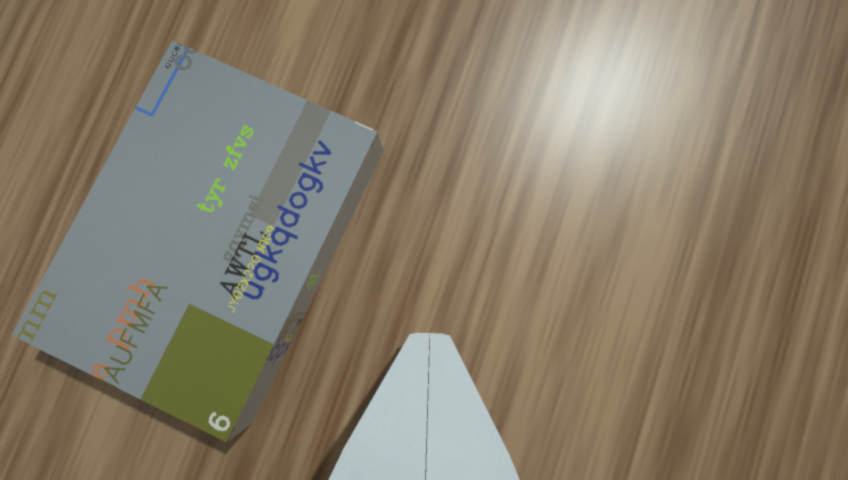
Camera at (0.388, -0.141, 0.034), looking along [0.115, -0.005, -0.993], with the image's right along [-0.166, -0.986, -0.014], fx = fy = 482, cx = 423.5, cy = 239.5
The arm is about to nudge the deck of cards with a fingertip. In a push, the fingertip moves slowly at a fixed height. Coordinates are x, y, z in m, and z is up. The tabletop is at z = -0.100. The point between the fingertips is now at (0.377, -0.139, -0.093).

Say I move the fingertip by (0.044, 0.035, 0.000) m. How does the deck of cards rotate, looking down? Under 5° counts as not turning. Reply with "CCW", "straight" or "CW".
CCW
